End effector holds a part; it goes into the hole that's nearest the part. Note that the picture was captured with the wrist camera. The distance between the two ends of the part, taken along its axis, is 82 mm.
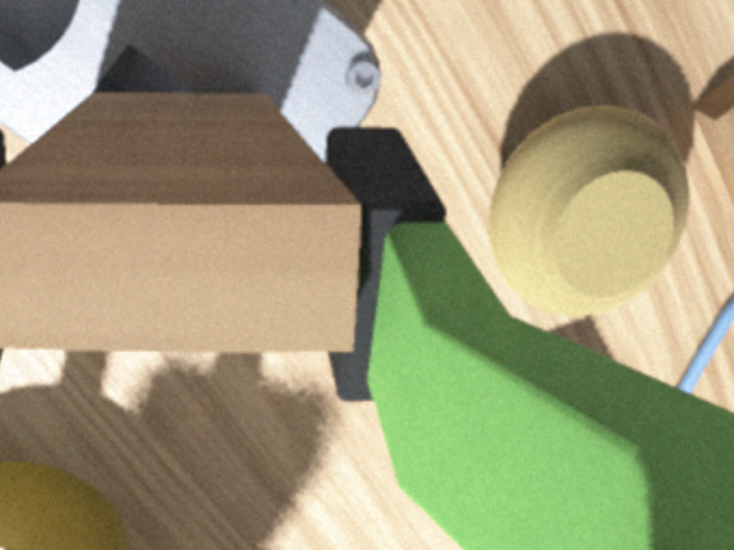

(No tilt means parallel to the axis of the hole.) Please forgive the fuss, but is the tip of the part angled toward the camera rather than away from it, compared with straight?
No
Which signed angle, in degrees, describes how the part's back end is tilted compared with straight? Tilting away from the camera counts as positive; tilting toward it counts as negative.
-9°
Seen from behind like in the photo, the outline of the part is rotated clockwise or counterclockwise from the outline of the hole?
counterclockwise
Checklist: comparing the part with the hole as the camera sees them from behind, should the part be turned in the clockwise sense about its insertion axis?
Yes
